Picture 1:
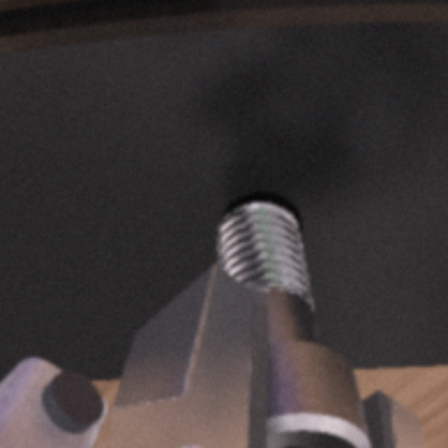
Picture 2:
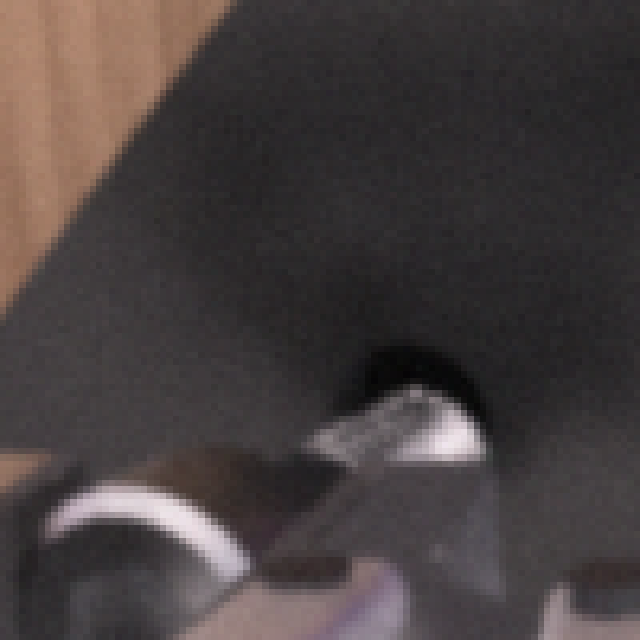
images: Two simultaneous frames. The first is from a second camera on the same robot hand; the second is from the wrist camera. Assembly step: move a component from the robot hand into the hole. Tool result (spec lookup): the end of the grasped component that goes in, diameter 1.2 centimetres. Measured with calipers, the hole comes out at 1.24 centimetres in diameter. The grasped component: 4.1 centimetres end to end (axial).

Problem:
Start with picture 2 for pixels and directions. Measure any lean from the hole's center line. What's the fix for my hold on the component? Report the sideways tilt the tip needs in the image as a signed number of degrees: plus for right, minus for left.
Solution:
-10°

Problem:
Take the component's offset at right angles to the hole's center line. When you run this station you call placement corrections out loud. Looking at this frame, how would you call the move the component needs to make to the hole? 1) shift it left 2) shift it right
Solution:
1

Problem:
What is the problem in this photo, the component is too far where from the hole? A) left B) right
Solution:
B

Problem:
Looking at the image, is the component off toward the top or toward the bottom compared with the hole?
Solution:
It's off toward the bottom of the image.

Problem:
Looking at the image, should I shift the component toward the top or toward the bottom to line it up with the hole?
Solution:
Shift it toward the top of the image.
